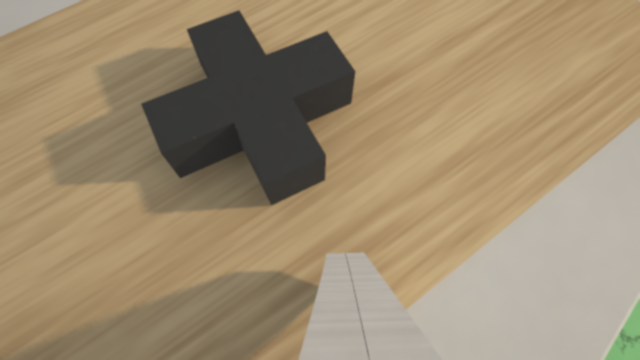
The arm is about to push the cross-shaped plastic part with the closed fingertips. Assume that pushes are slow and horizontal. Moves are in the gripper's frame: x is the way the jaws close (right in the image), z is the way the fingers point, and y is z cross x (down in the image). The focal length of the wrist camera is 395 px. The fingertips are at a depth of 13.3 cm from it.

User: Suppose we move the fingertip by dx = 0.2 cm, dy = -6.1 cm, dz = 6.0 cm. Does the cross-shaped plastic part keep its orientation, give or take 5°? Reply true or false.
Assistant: false
